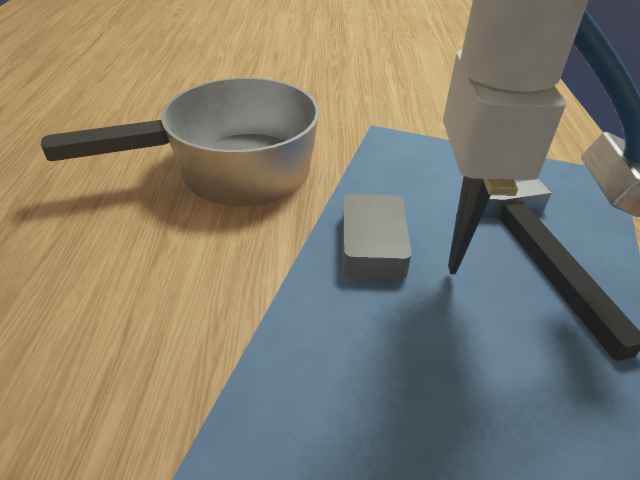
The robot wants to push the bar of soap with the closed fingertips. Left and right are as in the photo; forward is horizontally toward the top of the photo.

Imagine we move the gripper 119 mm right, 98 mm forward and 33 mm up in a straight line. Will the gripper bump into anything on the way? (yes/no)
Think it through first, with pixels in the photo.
Path of the gripper's tip: (451, 270) to (567, 170)
Height above the table: 7 mm to 40 mm
Nothing is in the way.
Answer: no
